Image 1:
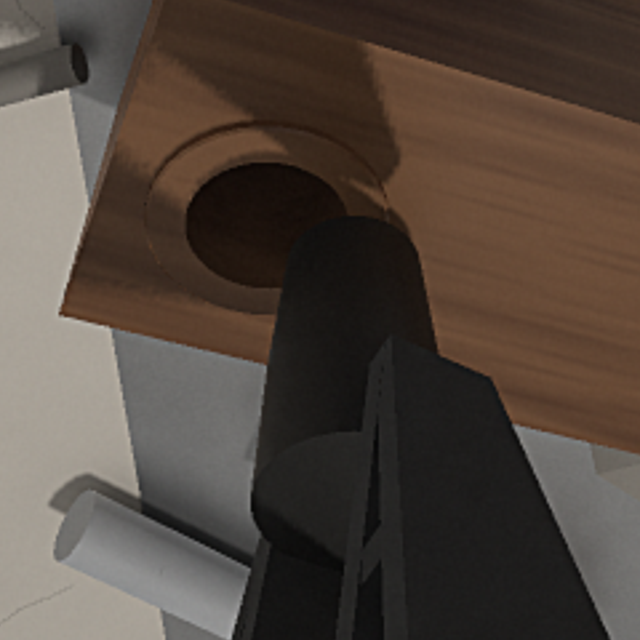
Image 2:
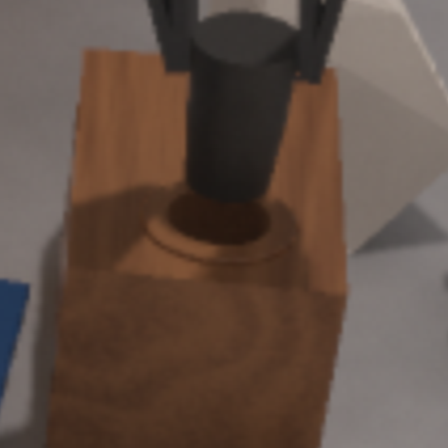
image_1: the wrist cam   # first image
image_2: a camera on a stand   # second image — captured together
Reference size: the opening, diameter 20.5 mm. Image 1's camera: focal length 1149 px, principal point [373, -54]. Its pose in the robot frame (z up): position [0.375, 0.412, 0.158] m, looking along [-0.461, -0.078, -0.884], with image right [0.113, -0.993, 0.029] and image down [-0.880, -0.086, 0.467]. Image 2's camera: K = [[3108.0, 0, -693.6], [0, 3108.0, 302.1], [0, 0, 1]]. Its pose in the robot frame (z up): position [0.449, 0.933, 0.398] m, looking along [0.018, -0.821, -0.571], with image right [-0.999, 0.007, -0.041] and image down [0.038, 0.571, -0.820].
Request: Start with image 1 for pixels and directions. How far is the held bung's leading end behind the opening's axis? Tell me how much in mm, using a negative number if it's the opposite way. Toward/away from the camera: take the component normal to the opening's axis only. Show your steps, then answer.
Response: Image 1: tip at [353, 268], opening at [267, 227]
Image 2: tip at [227, 179], opening at [218, 217]
Let g be the gap along the axis, d the offset away from image 1's camera, and s the offset to the right in image 1
s ≈ 11.0 mm
In image 1 it looks 4.4 mm out along the axis: 0.66 g + 0.75 d - 0.04 s = 4.4
In image 2 it looks 0.6 mm across the axis (right is positive): 0.93 d - 0.38 s = 0.6
Solving: g = 1.5 mm, d = 5.1 mm
So: 5.1

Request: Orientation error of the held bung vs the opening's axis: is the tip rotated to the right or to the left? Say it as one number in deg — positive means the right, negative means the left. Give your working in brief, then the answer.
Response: Tip at [353, 268]
30 mm back along its center line: [354, 473]
If it were straight, that would be at [357, 475]
The difference has a component of 3.2 px to the left
At about 9.69 px/mm, that's 3.2 / 9.69 = 0.3 mm
Its tail end leans asin(0.3 / 30) = 1° that way, so its tip points to the right
So: 1
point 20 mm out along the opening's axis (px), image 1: [257, 352]
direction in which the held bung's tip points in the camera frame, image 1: [-0.02, -0.46, 0.89]
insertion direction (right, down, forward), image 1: [-0.03, -0.47, 0.88]
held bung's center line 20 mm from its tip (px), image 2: [239, 96]
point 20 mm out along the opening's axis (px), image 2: [231, 132]
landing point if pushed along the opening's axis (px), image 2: [226, 186]
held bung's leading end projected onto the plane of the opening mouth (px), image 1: [353, 259]
